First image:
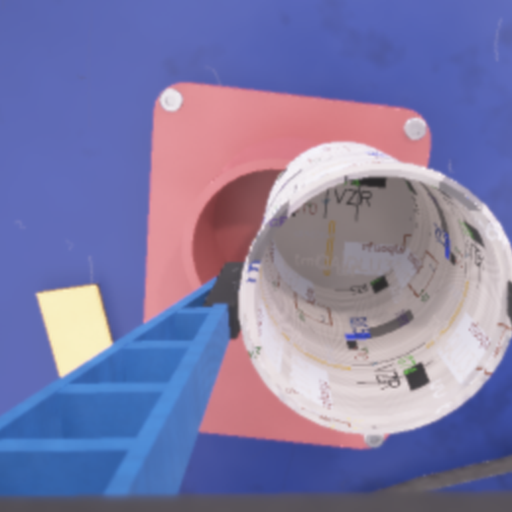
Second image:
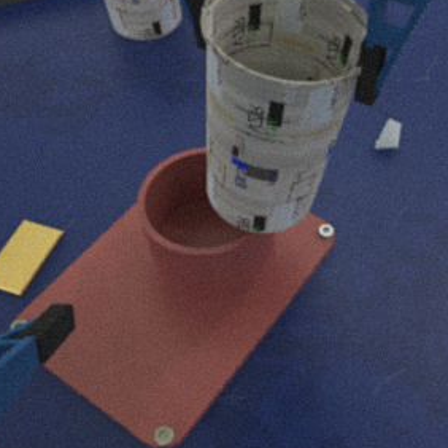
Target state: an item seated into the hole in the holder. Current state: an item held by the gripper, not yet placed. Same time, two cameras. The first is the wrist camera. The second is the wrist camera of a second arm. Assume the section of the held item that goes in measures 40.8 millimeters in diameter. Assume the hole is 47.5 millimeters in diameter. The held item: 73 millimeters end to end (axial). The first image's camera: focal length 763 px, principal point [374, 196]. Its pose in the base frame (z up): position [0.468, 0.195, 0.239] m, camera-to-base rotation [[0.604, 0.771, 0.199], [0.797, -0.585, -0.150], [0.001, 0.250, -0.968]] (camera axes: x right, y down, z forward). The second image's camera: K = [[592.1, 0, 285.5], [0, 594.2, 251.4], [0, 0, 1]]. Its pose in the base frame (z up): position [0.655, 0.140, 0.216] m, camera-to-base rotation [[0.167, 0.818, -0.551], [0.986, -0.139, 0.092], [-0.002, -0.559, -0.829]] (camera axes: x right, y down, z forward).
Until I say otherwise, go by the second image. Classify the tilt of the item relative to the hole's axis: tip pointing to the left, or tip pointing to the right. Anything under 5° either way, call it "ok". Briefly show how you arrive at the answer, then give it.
Tip at [260, 189]
50 mm back along its center line: [278, 87]
If it were straight, that would be at [254, 85]
The difference has a component of 23.7 px to the right
At about 3.18 px/mm, that's 23.7 / 3.18 = 7.5 mm
Its back end leans asin(7.5 / 50) = 9° that way, so its tip points to the left
Answer: Left
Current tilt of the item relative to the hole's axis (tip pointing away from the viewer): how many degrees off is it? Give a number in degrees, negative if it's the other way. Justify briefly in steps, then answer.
Tip at [260, 189]
50 mm back along its center line: [278, 87]
If it were straight, that would be at [254, 85]
The difference has a component of 2.4 px toward the viewer
At about 2.17 px/mm, that's 2.4 / 2.17 = 1.1 mm
Its back end leans asin(1.1 / 50) = 1° that way, so its tip points away from the viewer
Answer: 1
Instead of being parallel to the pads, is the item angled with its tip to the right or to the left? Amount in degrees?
8° left
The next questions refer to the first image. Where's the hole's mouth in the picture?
[277, 252]
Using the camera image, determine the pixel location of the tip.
[342, 217]
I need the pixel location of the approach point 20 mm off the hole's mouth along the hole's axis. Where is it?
[268, 278]
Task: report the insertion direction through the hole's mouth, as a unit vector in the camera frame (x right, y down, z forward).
[0.00, -0.25, 0.97]
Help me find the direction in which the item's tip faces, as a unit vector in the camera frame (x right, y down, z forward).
[-0.14, -0.18, 0.97]
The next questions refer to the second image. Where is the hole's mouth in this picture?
[206, 197]
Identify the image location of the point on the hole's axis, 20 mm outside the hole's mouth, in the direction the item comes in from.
[199, 161]
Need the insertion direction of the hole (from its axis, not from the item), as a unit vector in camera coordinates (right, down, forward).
[0.00, 0.56, 0.83]
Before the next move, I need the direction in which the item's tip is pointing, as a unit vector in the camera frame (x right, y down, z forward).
[-0.15, 0.55, 0.82]
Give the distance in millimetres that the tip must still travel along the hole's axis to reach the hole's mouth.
3.2 mm
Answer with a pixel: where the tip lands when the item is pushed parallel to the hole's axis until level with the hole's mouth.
[261, 194]
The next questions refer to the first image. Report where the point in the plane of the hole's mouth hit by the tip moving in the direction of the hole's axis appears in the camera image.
[343, 214]
